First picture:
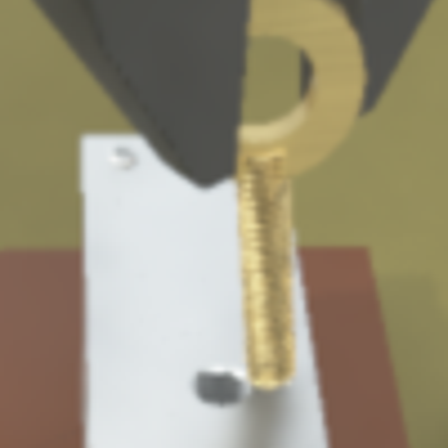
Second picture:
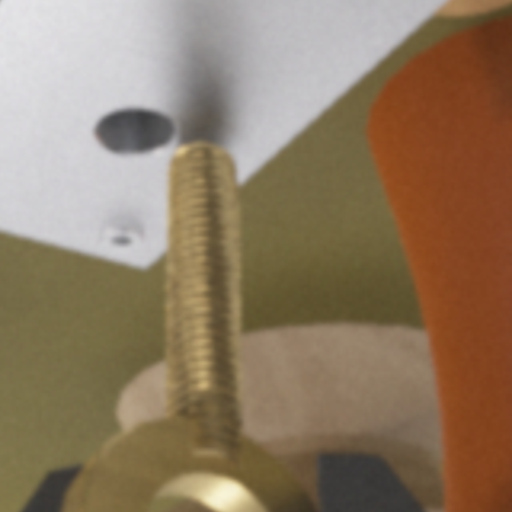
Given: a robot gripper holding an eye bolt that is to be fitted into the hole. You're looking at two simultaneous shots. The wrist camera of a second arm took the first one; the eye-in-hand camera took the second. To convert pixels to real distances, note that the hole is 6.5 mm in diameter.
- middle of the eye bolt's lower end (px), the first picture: [270, 373]
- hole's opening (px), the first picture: [219, 386]
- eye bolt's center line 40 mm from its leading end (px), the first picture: [257, 47]
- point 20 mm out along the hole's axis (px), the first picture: [232, 250]
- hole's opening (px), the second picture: [136, 133]
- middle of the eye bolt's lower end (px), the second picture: [202, 166]
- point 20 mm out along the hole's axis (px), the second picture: [140, 358]
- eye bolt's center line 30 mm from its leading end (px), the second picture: [204, 480]
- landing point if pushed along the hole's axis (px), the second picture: [201, 150]
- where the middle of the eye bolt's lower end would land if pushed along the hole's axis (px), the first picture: [269, 382]

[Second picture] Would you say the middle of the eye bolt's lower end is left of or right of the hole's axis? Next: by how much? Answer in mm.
right, 5.4 mm

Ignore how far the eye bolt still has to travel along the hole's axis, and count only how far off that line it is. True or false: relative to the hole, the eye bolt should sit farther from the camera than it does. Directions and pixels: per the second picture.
False

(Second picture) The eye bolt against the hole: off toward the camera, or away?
away

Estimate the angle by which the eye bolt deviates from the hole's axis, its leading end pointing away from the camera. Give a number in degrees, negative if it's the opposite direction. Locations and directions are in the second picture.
10

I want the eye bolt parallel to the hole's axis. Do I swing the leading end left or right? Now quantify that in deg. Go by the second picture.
left, 2°

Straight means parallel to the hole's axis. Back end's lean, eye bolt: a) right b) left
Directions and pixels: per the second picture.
b
